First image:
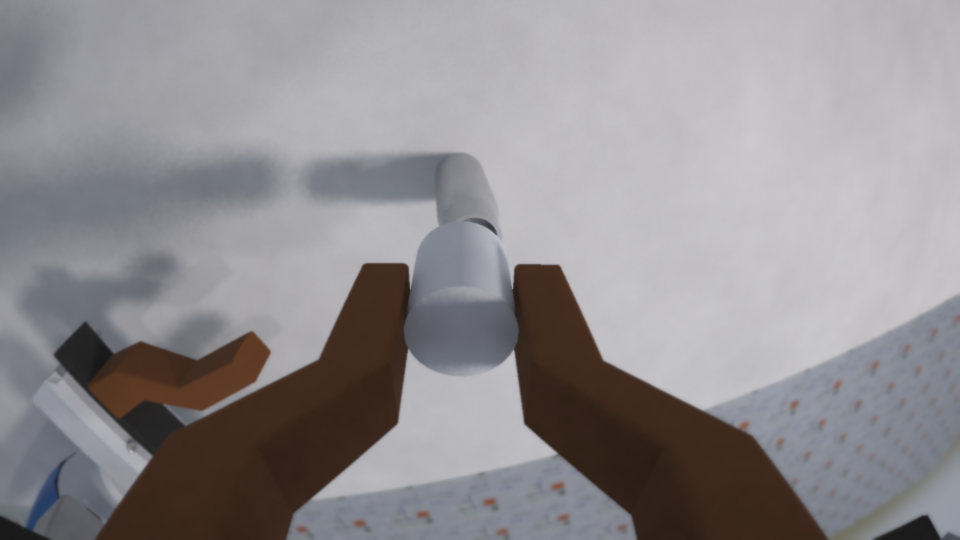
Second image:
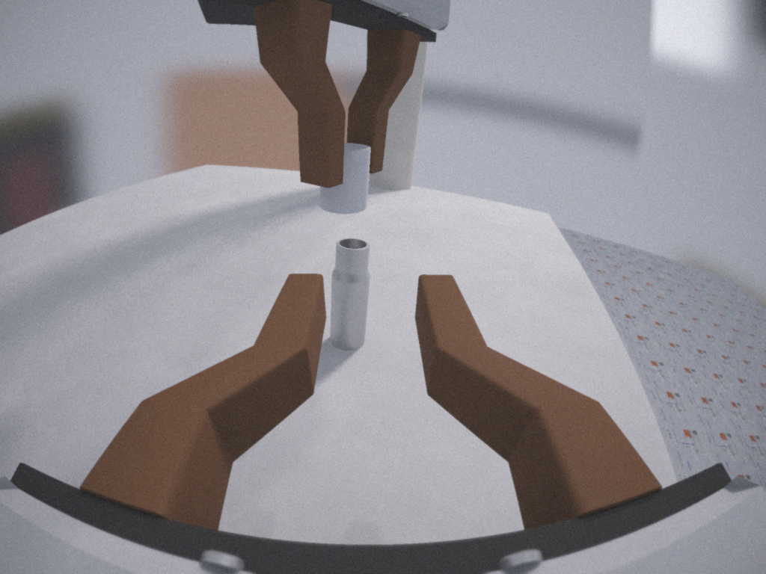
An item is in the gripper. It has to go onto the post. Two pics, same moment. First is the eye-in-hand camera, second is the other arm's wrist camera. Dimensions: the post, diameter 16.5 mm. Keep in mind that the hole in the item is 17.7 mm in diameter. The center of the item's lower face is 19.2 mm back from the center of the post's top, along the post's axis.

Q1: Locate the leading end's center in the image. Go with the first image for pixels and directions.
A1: (461, 262)
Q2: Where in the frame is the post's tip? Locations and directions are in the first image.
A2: (473, 240)
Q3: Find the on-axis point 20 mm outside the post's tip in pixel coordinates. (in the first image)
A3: (482, 275)
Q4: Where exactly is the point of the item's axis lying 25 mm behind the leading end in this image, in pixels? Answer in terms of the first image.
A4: (461, 325)
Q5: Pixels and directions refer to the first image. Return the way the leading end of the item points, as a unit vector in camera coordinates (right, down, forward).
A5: [-0.03, -0.53, 0.85]
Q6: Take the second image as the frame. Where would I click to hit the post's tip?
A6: (353, 243)
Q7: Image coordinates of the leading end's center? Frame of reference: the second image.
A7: (343, 205)
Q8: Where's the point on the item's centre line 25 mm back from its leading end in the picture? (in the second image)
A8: (345, 152)
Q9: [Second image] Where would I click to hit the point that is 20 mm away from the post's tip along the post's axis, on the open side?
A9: (355, 203)
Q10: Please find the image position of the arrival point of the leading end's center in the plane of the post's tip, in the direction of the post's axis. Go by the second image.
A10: (341, 244)
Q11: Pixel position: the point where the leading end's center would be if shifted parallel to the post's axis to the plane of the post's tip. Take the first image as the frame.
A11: (456, 229)
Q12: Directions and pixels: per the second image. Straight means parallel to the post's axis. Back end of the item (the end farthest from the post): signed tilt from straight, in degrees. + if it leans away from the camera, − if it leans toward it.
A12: -4.5°
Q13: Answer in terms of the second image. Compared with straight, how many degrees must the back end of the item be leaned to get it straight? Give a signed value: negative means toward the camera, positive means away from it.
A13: +4.5°
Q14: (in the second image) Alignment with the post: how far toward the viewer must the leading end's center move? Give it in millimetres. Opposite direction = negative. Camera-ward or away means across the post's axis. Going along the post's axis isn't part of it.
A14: -2
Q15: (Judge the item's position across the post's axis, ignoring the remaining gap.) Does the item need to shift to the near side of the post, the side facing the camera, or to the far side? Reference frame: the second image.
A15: far
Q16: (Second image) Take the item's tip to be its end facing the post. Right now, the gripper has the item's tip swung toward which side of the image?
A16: Right
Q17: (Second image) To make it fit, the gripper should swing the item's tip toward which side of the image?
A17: Left
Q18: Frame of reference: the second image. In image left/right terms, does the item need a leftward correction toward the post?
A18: No
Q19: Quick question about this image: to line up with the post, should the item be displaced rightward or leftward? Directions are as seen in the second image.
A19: It should be displaced rightward.
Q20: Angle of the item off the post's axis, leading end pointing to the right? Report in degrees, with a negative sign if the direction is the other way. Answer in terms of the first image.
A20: +4.8
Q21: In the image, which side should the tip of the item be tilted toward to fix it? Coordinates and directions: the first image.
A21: Left
